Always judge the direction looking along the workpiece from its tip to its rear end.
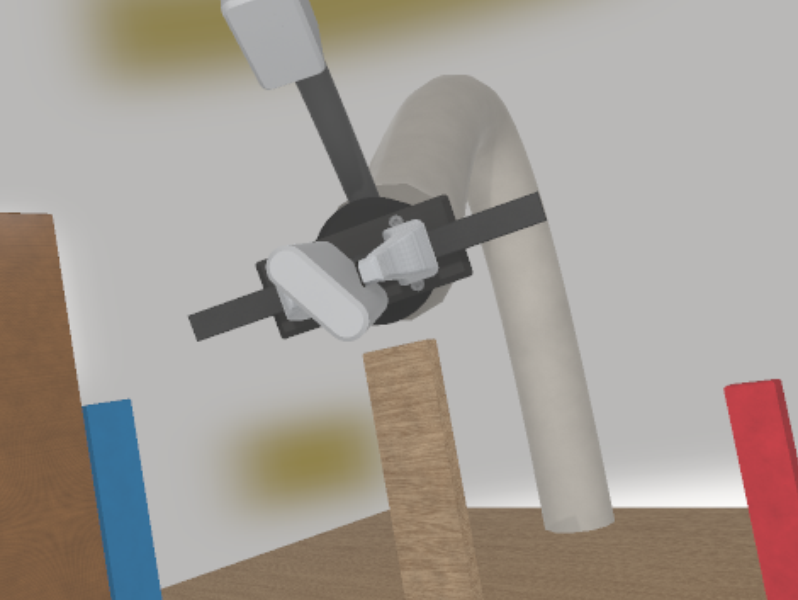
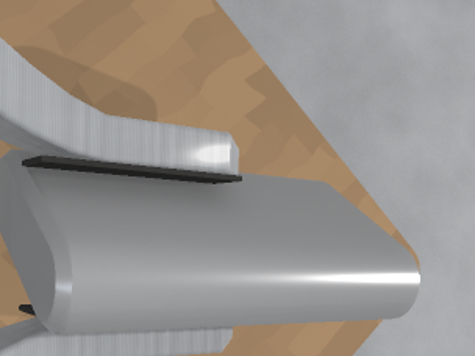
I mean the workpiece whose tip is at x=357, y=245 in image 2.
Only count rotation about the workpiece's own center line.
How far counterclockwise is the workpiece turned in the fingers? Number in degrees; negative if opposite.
30
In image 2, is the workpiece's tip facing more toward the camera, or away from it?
away
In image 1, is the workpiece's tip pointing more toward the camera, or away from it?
toward
